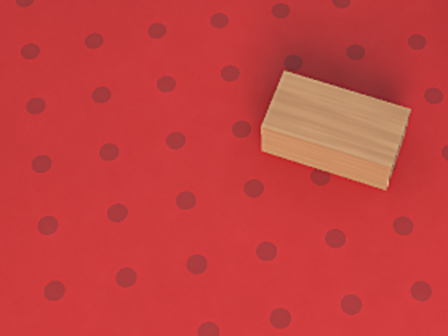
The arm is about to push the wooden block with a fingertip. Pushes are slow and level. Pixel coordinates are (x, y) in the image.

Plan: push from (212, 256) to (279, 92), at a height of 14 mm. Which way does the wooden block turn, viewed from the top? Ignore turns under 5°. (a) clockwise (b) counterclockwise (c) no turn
a
